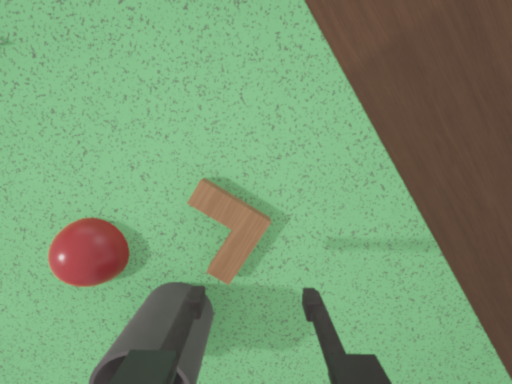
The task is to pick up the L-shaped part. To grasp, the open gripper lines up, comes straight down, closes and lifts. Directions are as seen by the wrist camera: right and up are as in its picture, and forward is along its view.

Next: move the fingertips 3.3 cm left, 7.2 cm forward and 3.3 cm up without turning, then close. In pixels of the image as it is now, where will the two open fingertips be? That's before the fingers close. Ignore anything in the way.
(189, 228) and (254, 229)

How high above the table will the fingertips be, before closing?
0.8 cm

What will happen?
A finger hits the L-shaped part on the way in.

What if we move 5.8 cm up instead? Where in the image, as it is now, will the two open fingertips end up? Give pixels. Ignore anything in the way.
(205, 209) and (301, 211)

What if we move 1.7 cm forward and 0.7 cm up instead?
(210, 274) and (297, 276)

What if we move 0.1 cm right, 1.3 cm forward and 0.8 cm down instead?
(210, 296) and (299, 297)

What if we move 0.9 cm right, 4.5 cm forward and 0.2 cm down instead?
(227, 272) and (300, 273)

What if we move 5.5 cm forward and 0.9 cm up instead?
(219, 256) and (289, 258)

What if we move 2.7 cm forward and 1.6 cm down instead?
(213, 298) and (294, 299)

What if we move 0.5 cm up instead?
(205, 287) and (301, 288)

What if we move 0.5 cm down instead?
(205, 301) and (301, 303)
